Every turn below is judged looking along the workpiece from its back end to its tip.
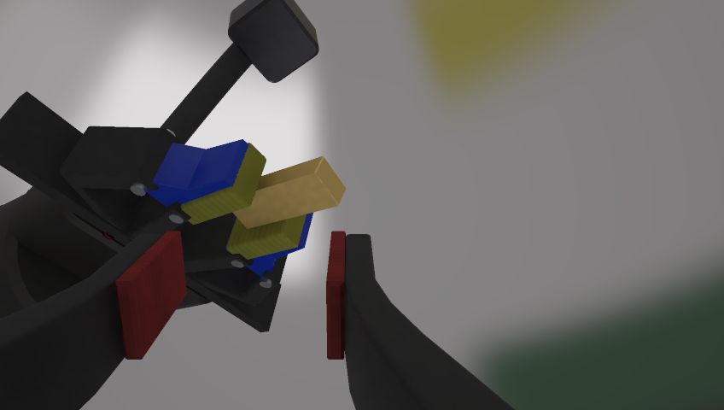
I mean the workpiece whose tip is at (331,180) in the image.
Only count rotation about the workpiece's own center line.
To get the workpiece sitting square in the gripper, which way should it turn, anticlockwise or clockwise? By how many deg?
Clockwise, 10°
